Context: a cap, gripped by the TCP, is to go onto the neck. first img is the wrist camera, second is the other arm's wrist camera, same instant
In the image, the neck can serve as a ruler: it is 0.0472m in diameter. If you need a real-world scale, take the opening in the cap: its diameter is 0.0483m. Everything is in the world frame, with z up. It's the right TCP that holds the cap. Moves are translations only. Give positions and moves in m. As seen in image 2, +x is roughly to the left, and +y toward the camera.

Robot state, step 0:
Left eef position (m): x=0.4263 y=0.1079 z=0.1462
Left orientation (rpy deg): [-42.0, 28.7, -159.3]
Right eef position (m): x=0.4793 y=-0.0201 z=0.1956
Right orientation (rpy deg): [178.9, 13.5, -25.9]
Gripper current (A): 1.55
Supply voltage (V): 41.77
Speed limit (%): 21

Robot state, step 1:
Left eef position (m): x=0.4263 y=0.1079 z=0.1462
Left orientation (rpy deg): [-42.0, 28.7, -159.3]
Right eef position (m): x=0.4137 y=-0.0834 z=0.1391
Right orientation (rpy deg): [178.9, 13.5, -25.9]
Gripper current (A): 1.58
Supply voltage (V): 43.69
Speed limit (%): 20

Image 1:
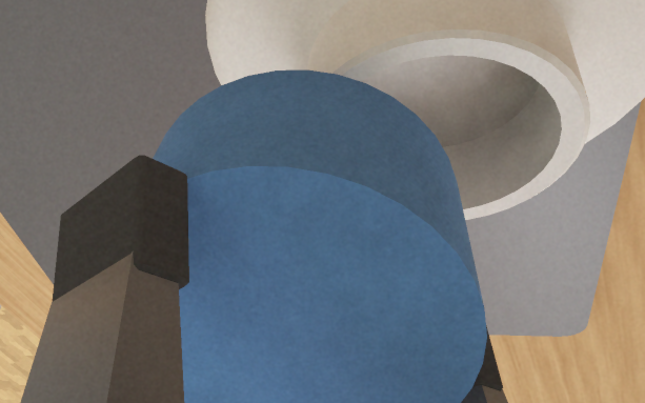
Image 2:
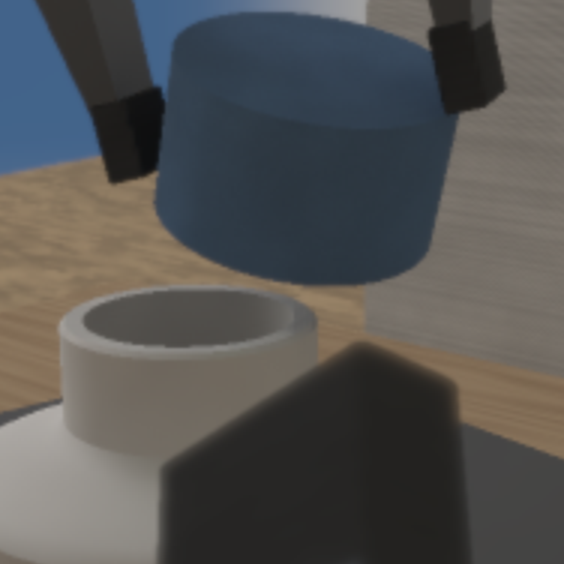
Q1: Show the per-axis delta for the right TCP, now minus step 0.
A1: x=-0.0656 y=-0.0633 z=-0.0565
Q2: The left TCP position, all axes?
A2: x=0.4263 y=0.1079 z=0.1462
